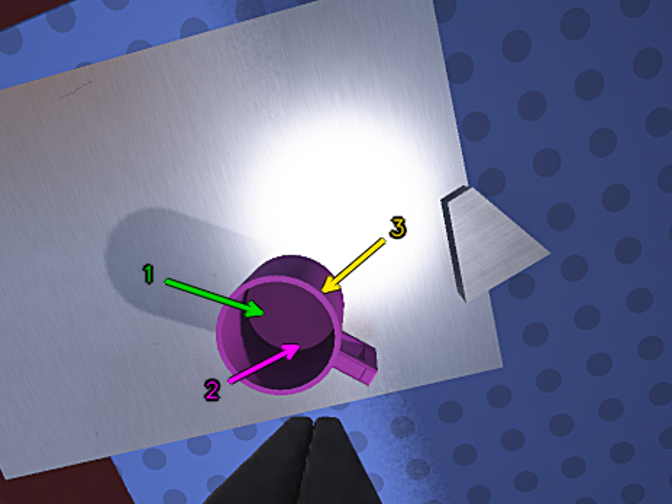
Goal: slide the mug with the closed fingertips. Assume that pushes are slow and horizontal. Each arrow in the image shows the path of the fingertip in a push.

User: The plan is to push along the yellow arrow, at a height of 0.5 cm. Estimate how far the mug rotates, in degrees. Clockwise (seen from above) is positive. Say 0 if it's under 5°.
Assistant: 0
